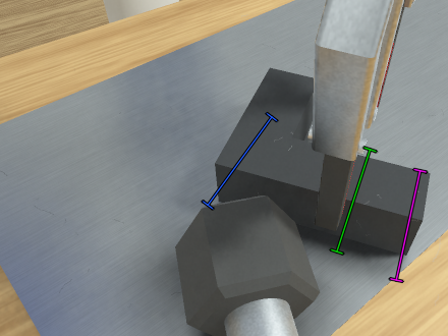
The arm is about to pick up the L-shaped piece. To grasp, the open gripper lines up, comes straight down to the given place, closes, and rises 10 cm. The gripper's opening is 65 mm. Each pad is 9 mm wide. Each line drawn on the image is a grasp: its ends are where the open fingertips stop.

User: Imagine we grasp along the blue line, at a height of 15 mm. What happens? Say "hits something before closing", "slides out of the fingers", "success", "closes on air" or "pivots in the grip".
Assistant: hits something before closing
